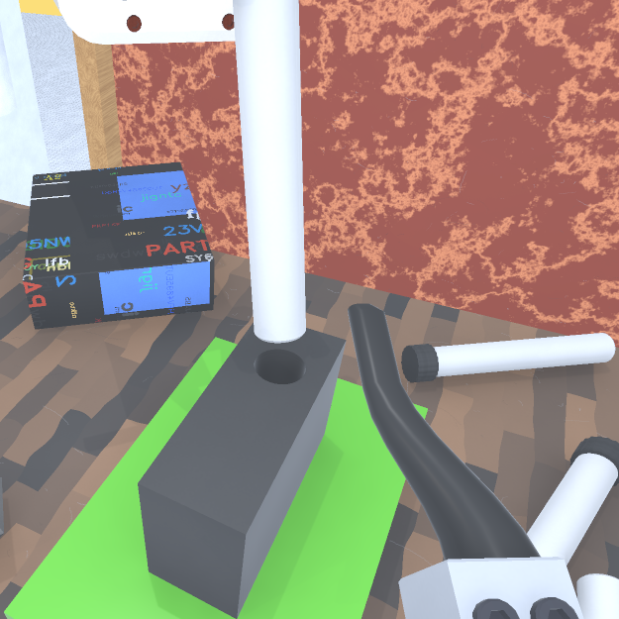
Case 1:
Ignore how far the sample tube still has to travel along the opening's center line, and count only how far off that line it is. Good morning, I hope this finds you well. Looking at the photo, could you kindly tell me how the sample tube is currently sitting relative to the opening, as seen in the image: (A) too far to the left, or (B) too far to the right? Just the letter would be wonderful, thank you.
A
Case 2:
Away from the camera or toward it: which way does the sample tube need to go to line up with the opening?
toward
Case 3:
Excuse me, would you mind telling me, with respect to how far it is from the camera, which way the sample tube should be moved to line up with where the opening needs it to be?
Nearer the camera
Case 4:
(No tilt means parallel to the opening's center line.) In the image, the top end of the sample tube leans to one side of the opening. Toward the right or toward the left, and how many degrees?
Toward the left, 9°
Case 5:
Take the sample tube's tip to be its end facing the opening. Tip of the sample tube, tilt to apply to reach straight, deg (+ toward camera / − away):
-15°
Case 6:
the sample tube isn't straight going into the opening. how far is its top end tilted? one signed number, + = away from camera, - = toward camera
+15°
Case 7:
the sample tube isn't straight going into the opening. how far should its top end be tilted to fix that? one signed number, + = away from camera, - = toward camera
-15°
